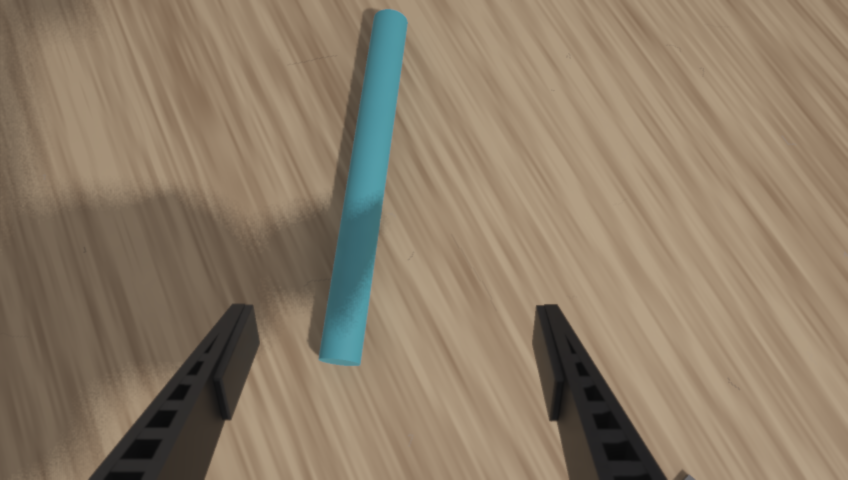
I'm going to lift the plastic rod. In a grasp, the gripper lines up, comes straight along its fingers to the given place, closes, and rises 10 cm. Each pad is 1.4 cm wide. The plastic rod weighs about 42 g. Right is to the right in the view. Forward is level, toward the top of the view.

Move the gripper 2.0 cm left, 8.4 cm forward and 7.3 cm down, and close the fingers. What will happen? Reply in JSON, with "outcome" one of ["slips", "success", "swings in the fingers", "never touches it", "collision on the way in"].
{"outcome": "never touches it"}

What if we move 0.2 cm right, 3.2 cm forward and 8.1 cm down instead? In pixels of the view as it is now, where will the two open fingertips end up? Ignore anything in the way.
(320, 290) and (504, 290)

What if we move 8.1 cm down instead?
(309, 366) and (502, 366)

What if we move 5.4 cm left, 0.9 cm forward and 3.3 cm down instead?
(129, 318) and (359, 318)

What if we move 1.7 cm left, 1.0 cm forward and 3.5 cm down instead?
(239, 315) and (467, 316)

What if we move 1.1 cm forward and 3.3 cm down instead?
(285, 312) and (515, 312)

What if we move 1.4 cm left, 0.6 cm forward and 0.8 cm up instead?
(202, 297) and (486, 298)

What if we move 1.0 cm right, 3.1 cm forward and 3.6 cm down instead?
(318, 259) and (539, 259)

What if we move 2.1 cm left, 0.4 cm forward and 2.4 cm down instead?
(214, 326) and (457, 326)
